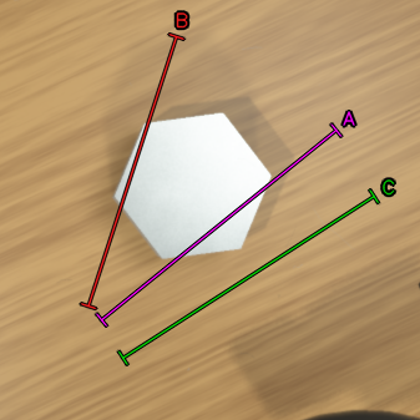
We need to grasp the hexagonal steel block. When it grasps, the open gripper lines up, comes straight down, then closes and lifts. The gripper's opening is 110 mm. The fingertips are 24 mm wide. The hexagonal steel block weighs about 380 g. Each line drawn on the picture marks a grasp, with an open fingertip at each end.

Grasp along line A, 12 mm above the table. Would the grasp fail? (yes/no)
no
